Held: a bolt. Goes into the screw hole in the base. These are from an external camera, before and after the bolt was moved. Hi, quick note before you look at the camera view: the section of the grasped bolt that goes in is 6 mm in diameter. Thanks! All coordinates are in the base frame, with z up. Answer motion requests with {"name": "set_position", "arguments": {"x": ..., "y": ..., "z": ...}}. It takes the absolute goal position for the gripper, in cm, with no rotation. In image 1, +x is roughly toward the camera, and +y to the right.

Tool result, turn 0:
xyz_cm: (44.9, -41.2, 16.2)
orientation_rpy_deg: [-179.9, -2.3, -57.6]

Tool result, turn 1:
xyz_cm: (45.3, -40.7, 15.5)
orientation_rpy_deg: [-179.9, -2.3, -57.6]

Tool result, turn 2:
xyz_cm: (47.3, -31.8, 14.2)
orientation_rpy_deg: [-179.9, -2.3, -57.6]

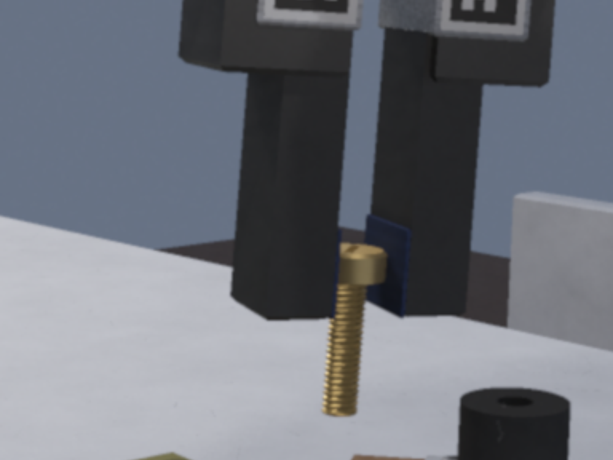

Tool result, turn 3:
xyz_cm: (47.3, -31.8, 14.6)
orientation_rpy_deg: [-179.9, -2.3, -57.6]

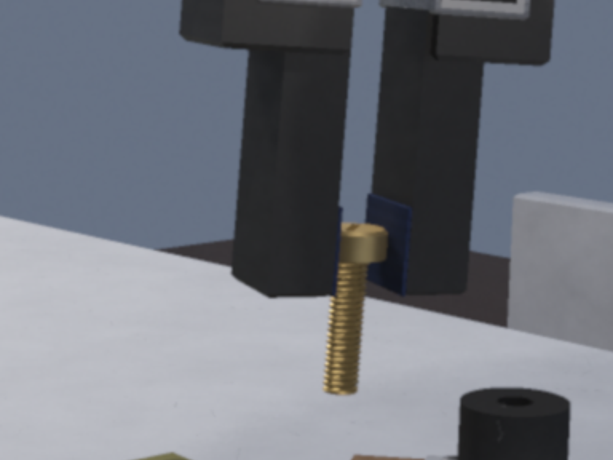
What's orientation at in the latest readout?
[-179.9, -2.3, -57.6]

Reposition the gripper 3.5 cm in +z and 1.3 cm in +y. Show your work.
Now at (47.3, -31.8, 14.6)
Move by (0.0, 1.3, 3.5)
x: 47.3 + 0.0 = 47.3
y: -31.8 + 1.3 = -30.5
z: 14.6 + 3.5 = 18.1
Answer: {"name": "set_position", "arguments": {"x": 47.3, "y": -30.5, "z": 18.1}}

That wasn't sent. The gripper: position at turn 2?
(47.3, -31.8, 14.2)
